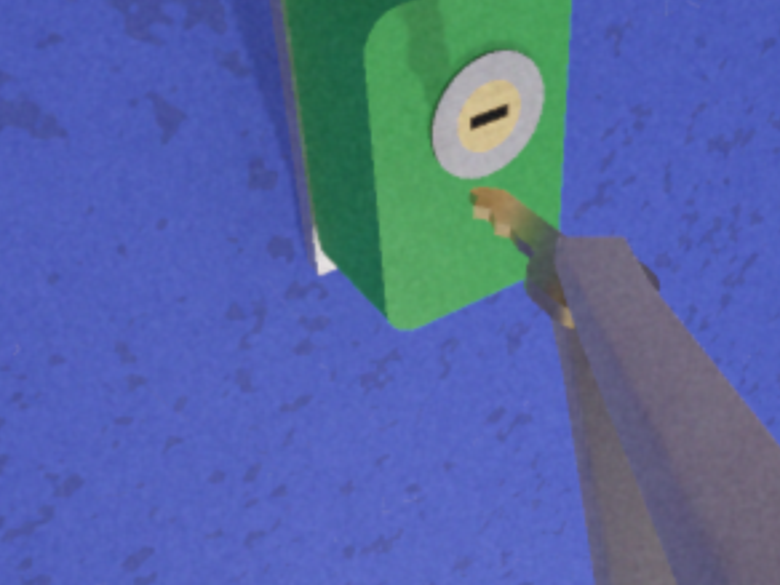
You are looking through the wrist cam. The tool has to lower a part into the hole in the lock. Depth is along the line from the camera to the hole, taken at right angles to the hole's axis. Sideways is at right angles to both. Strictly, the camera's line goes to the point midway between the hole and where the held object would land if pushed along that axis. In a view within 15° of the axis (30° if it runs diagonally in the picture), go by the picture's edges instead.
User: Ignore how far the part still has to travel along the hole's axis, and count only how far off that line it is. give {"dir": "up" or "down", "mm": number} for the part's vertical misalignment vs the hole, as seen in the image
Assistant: {"dir": "down", "mm": 13.2}
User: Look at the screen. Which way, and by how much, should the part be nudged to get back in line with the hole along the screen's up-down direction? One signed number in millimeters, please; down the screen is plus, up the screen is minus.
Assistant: -13.2 mm
